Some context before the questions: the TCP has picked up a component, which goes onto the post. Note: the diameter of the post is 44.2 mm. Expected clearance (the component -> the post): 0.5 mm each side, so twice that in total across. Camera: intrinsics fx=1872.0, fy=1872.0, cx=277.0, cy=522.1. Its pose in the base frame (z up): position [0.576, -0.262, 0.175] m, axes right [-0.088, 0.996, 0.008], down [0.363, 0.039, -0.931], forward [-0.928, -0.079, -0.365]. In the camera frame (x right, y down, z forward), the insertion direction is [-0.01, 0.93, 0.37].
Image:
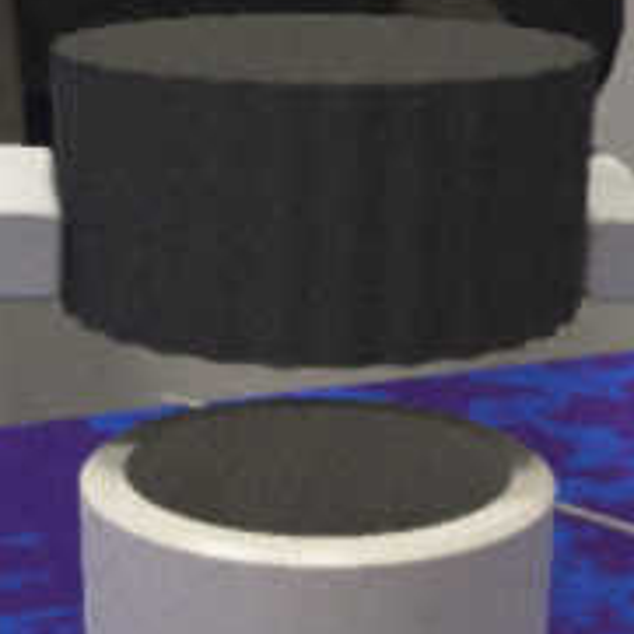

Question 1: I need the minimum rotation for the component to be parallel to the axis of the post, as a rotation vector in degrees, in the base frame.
[0, 0, 0]
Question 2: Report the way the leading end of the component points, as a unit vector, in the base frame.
[0.00, 0.00, -1.00]
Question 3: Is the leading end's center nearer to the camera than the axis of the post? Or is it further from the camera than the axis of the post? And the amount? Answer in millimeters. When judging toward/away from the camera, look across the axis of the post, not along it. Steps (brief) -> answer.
Leading end at [319, 295], post at [317, 465]
Gap along the axis ≈ 13.7 mm
Pushed straight on, it lands at [317, 431]
Its miss has a component of 34.6 px further from the camera
Scale that way ≈ 3.42 px/mm
Offset = 34.6 / 3.42 = 10.1 mm
=> further, 10.1 mm
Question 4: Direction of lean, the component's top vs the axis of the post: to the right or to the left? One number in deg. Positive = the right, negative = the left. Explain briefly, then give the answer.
Leading end at [319, 295]
20 mm back along its center line: [322, 83]
If it were straight, that would be at [322, 83]
The difference has a component of 0.0 px to the right
At about 10.89 px/mm, that's 0.0 / 10.89 = 0.0 mm
Its top leans asin(0.0 / 20) = 0° that way
=> 0
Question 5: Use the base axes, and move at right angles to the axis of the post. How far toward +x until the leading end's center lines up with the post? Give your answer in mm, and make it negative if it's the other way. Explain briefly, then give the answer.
Move to the right ≈ 0.1 mm, along [-0.06, 1.00, 0.00]
Move further from the camera ≈ -10.1 mm, along [-1.00, -0.06, 0.00]
x: 0.1 × -0.06 + -10.1 × -1.0 = 10.1 mm
=> 10.1
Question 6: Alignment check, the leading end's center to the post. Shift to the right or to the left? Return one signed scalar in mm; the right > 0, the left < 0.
0.1
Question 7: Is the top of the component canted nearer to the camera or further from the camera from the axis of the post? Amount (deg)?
0°
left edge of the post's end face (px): [91, 462]
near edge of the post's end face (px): [316, 551]
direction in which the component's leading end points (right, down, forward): [-0.01, 0.93, 0.37]
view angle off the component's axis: 76°
